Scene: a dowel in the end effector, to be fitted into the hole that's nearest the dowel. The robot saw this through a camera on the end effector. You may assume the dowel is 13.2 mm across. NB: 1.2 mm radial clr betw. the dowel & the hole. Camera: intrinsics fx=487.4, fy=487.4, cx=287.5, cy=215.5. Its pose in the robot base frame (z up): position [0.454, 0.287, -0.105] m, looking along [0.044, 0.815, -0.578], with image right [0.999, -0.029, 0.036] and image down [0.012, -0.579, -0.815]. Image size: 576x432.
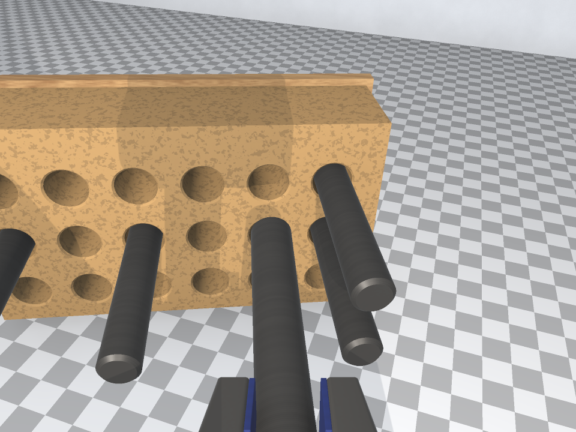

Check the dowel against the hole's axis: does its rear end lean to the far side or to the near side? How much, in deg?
far side, 1°
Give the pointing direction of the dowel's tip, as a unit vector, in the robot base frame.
[-0.05, 1.00, 0.02]
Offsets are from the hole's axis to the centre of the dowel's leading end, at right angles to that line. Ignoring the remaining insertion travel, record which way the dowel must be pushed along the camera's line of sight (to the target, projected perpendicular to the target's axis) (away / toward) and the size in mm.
Away, 0.8 mm
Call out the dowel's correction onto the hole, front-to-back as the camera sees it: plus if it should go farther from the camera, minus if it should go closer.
+0.8 mm
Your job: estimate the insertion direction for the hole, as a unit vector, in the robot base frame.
[-0.08, 1.00, 0.00]
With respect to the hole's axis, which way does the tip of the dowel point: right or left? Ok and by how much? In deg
right, 2°
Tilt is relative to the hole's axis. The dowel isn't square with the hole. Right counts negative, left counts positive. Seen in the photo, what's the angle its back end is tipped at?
2°
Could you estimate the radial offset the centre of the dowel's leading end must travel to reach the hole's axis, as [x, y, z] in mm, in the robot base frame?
[1.9, 0.2, -0.6]
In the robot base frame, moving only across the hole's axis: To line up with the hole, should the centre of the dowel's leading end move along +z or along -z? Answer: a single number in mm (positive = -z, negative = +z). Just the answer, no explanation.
+0.6
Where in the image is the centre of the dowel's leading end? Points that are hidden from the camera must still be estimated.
(270, 230)
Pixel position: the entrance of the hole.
(269, 184)
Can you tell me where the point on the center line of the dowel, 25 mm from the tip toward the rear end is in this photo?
(274, 284)
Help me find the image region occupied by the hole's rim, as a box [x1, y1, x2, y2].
[248, 166, 289, 201]
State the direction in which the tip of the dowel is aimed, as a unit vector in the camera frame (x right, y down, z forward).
[-0.07, -0.60, 0.80]
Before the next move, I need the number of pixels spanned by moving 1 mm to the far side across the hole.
2.2
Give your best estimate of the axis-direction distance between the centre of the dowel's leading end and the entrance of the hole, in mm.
30.0 mm
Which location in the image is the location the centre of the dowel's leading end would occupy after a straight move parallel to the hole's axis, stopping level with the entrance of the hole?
(264, 182)
